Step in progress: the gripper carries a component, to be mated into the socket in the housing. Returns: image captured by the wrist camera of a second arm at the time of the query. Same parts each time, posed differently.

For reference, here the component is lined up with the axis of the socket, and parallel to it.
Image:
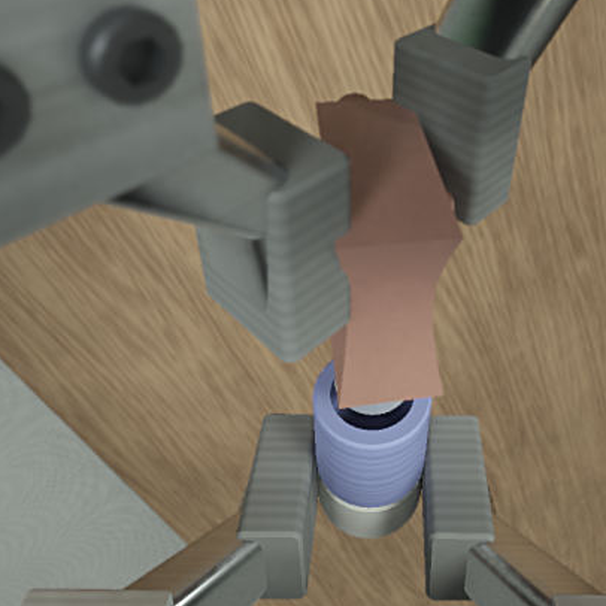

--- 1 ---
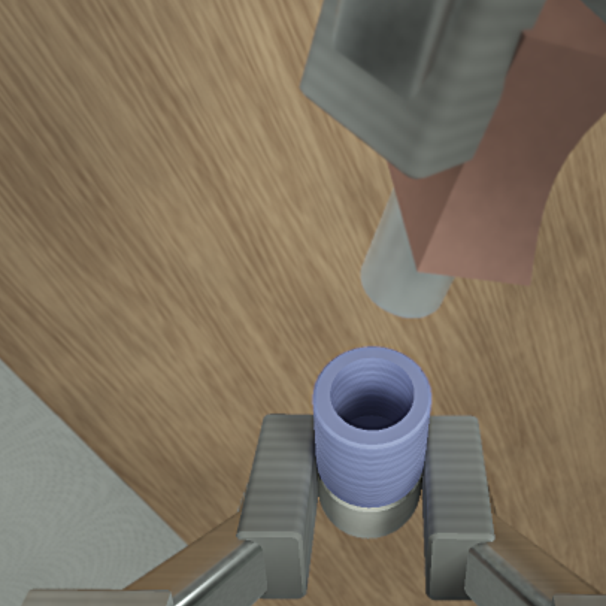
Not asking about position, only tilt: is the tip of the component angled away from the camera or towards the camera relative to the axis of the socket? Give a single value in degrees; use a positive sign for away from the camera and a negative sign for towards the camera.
-3
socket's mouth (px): [372, 392]
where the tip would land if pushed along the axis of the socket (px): [393, 400]
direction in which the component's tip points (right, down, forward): [-0.32, 0.80, 0.50]

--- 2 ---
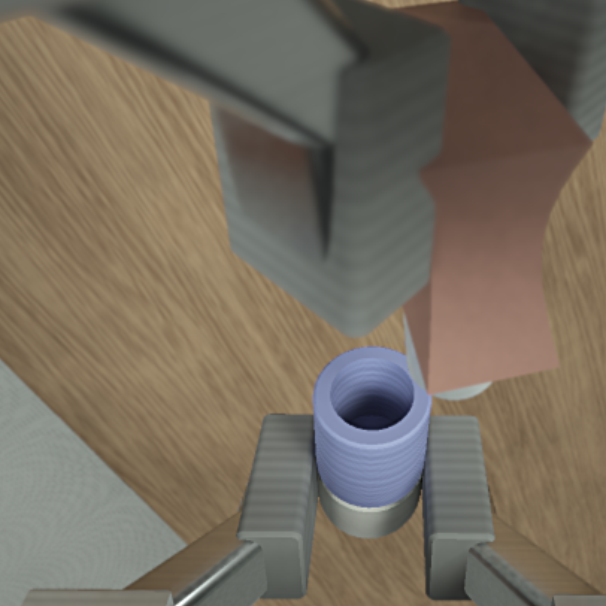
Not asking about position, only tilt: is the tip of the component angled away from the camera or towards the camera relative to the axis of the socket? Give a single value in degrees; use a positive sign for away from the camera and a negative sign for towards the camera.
1
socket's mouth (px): [372, 392]
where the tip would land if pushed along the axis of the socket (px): [440, 451]
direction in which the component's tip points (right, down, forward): [0.05, 0.81, 0.59]

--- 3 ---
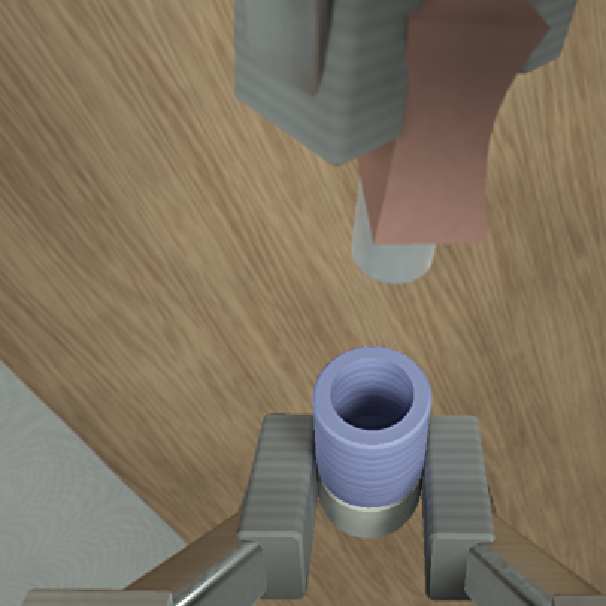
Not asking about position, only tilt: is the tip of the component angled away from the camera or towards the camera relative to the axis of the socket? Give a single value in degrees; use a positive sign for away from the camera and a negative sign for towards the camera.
1
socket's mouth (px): [372, 392]
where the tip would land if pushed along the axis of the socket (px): [386, 365]
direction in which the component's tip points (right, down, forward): [-0.13, 0.80, 0.58]

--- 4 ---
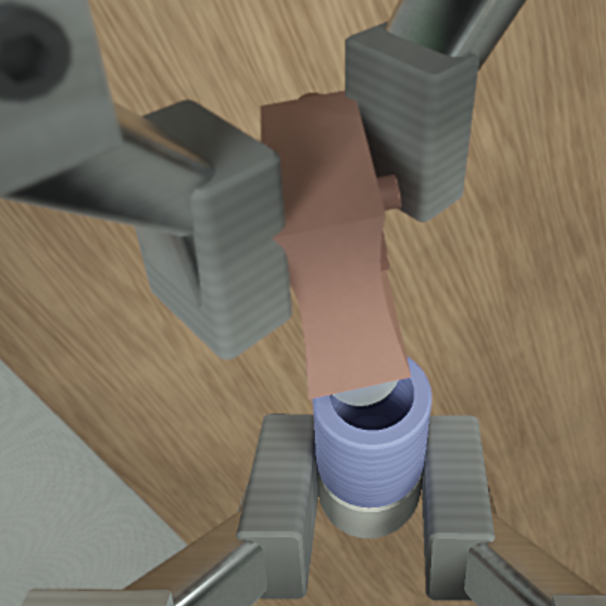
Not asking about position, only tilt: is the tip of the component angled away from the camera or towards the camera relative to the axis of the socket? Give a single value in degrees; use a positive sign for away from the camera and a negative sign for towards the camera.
-1
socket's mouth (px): [372, 392]
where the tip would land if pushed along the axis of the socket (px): [363, 385]
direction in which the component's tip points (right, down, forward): [0.12, 0.82, 0.56]

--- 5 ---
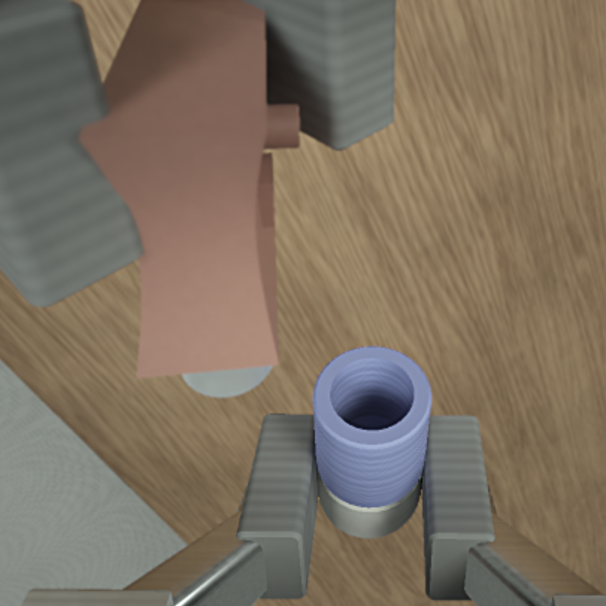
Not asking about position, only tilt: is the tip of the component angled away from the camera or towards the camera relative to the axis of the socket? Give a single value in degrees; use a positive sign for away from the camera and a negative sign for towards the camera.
-1
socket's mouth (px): [372, 392]
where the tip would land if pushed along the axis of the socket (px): [243, 448]
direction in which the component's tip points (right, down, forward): [-0.06, 0.83, 0.55]

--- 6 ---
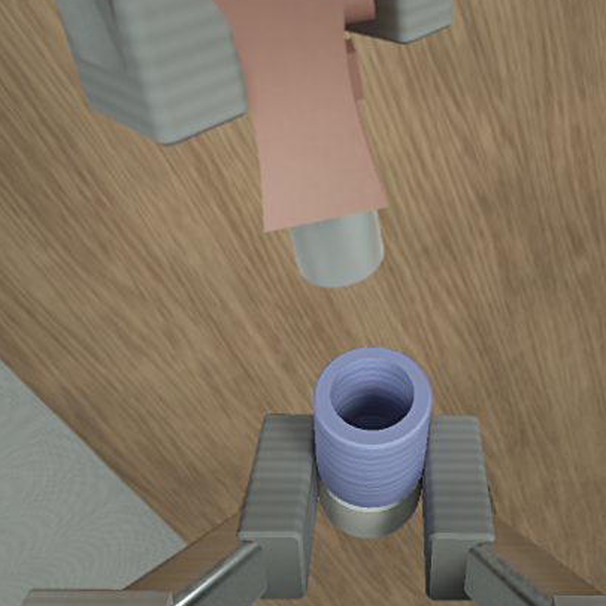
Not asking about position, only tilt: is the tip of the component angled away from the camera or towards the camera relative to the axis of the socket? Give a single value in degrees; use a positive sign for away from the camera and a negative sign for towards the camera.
-7
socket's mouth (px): [372, 392]
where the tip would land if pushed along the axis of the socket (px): [343, 385]
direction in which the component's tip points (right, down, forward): [0.14, 0.87, 0.47]

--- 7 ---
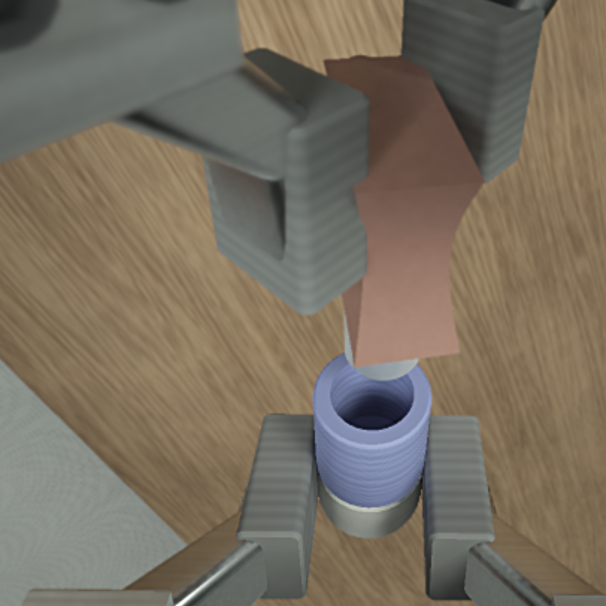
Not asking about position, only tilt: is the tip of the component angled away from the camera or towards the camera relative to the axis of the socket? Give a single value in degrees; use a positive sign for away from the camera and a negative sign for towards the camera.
0
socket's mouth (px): [372, 392]
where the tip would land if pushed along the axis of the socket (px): [381, 382]
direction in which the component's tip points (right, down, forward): [-0.04, 0.82, 0.57]
